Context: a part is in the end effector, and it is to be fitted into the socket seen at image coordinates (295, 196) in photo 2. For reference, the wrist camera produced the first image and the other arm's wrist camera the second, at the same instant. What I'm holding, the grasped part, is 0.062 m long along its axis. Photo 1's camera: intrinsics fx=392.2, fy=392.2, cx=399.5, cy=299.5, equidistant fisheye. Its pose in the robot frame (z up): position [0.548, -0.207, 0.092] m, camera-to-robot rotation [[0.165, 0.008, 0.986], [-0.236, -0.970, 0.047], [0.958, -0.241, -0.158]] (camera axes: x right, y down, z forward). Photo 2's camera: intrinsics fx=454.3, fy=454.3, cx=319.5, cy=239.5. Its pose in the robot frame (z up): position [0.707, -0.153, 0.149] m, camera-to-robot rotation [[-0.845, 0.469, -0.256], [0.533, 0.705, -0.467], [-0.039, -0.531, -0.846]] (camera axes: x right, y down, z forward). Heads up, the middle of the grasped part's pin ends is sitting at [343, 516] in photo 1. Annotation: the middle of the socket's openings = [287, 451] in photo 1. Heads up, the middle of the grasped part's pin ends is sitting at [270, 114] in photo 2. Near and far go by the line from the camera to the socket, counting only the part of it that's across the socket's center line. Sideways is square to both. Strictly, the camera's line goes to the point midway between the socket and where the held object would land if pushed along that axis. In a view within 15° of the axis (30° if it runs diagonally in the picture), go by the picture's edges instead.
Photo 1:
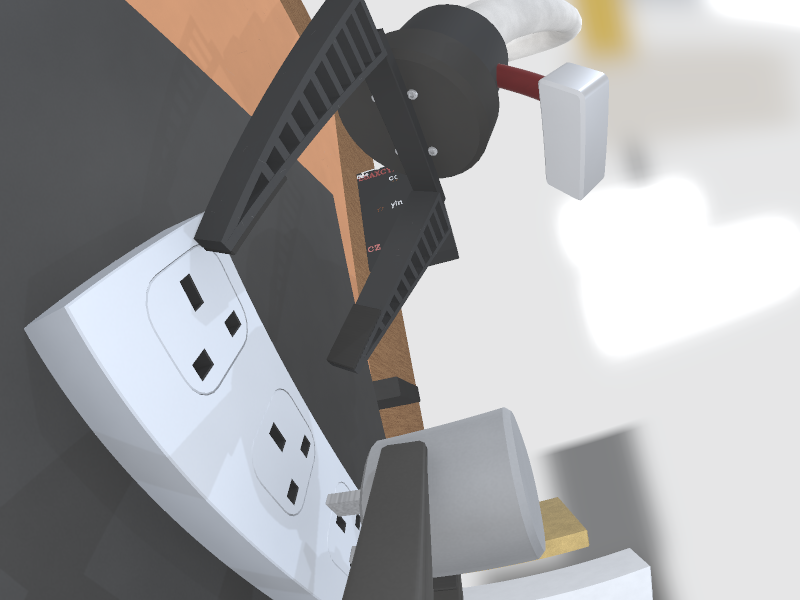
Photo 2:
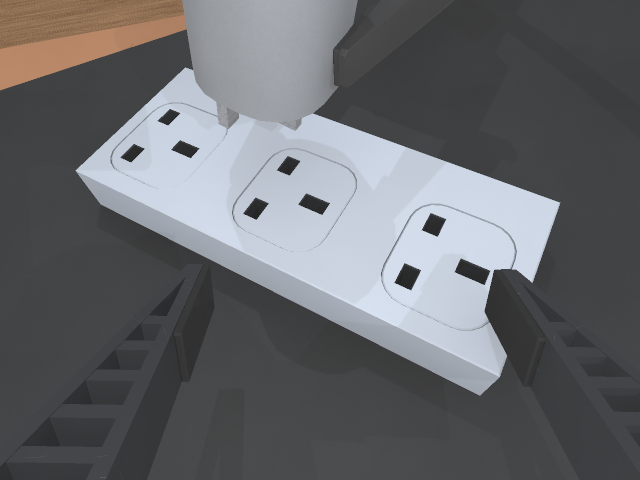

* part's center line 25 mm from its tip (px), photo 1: [411, 507]
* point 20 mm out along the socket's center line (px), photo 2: [290, 157]
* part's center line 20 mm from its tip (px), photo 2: [270, 67]
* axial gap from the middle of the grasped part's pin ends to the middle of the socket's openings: 16.0 mm
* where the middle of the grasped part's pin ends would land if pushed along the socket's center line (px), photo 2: [275, 147]
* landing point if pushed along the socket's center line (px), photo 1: [301, 519]
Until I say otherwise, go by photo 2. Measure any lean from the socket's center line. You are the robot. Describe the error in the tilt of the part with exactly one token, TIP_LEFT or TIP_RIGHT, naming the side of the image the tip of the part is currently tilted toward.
TIP_LEFT
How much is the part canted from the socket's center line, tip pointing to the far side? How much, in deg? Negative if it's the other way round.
3
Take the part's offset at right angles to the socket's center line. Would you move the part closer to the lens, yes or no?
Yes
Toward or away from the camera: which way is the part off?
Away from the camera
